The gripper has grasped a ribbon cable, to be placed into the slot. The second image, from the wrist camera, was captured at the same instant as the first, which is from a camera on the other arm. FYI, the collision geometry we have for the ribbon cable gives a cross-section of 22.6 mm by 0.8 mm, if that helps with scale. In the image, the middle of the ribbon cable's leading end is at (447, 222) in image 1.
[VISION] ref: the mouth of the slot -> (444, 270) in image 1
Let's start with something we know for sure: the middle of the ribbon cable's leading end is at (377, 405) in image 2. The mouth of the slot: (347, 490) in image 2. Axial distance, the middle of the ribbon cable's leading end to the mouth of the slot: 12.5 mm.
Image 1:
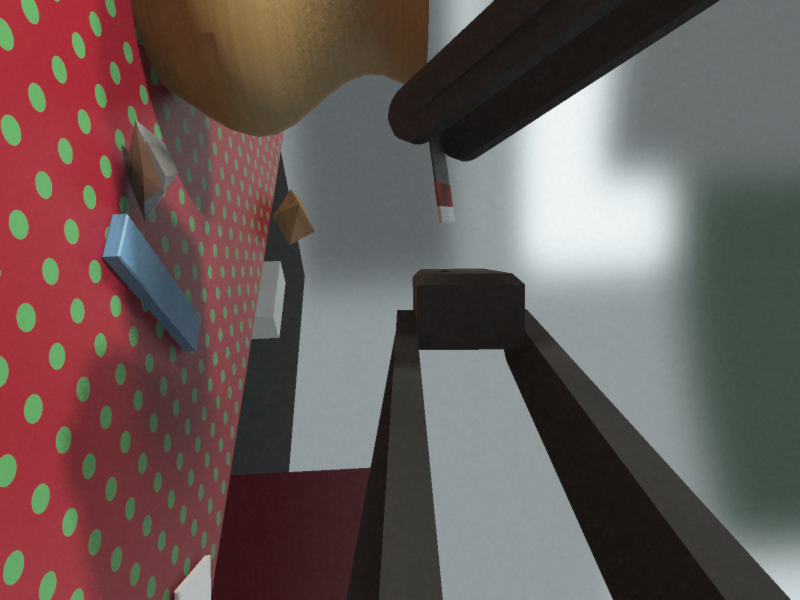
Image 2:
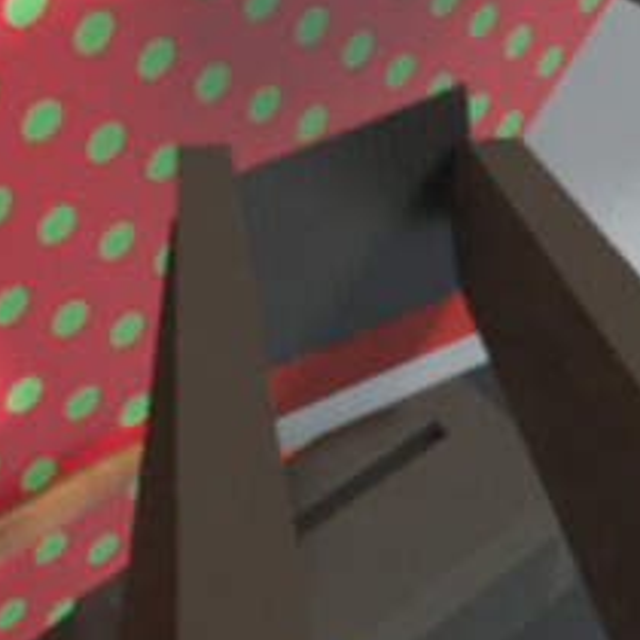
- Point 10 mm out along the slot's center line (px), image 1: (444, 231)
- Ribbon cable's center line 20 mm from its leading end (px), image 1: (437, 144)
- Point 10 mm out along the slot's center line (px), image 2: (349, 427)
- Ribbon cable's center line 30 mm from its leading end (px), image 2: (342, 152)
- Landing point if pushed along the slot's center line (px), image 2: (373, 484)
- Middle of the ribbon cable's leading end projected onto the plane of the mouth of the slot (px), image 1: (447, 270)
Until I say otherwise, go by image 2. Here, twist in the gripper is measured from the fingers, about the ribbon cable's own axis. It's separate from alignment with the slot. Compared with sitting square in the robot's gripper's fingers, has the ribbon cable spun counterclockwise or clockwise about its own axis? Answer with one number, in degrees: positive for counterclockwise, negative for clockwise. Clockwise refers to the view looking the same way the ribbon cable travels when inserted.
21
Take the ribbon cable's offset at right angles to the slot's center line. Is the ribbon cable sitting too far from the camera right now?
Yes
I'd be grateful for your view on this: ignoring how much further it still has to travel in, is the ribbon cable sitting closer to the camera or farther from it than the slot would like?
farther
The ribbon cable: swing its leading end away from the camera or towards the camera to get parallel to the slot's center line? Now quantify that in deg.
Away, 4°
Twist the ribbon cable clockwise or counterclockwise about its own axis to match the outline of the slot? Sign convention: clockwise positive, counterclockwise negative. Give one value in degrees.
-14
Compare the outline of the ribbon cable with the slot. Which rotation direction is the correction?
Counterclockwise
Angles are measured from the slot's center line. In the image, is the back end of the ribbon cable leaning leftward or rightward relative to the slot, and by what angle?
Leftward, 7°
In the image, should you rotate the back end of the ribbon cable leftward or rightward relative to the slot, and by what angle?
Rightward, 7°
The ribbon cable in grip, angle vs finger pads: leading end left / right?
Right
